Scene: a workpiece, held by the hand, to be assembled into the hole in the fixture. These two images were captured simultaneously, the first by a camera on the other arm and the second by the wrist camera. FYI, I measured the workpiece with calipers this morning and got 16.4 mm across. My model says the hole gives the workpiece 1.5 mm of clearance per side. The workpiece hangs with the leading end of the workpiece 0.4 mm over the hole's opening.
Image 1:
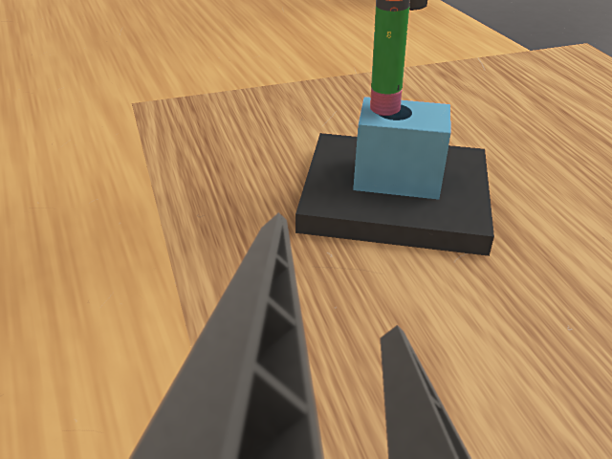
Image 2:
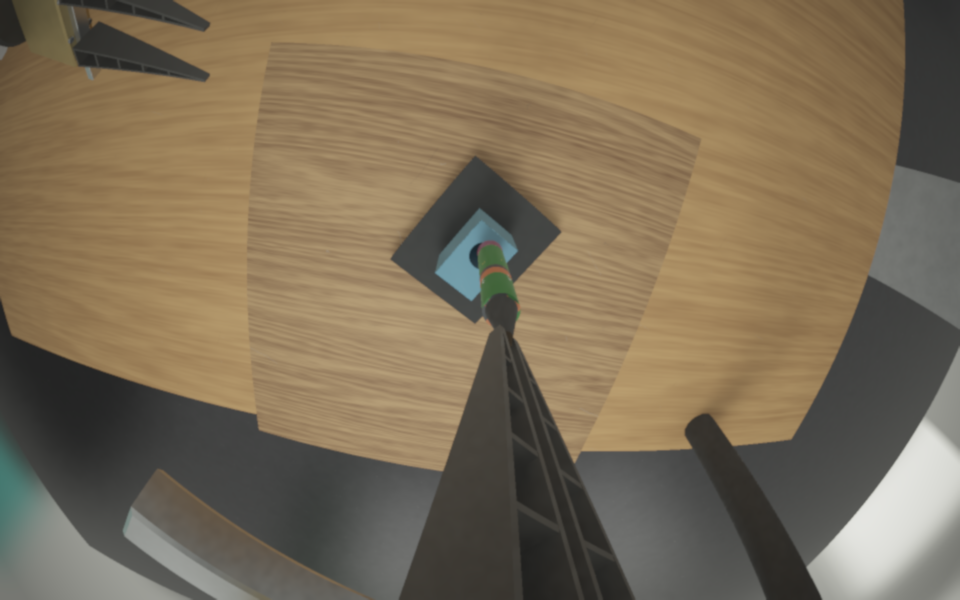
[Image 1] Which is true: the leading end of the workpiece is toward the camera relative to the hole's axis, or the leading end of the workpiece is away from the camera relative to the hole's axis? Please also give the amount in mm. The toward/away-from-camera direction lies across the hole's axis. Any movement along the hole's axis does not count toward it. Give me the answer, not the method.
away, 1.3 mm
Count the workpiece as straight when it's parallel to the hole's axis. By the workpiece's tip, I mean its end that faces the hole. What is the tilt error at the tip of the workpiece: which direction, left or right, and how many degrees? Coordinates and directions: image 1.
Right, 2°
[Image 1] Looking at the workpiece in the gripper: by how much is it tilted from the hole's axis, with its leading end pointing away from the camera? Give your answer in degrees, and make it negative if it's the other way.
1
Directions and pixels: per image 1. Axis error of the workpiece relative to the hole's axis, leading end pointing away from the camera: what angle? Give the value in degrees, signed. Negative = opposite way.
1
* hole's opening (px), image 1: x=394, y=111
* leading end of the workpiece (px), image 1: x=385, y=109
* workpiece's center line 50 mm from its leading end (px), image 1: x=391, y=18
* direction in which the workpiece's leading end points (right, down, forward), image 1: [0.02, 0.78, 0.62]
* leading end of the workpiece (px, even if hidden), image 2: x=489, y=252
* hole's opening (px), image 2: x=483, y=256
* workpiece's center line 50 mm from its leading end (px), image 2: x=494, y=275
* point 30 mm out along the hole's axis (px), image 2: x=485, y=271
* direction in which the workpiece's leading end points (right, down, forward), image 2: [-0.03, -0.37, 0.93]
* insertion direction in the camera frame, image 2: [-0.03, -0.40, 0.92]
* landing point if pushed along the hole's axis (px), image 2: x=489, y=251
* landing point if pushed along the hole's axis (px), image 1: x=385, y=109
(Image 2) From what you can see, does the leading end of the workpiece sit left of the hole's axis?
no
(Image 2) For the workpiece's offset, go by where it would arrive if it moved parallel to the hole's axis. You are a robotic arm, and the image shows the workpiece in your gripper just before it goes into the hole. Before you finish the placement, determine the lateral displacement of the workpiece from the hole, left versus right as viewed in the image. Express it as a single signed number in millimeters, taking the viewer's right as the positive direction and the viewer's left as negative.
+4.6 mm
